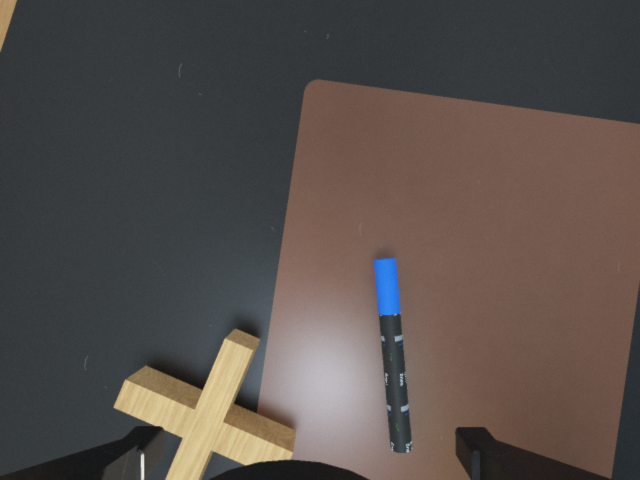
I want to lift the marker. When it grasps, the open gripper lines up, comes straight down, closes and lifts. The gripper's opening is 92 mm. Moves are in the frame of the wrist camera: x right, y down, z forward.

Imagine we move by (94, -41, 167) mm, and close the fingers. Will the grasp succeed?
No
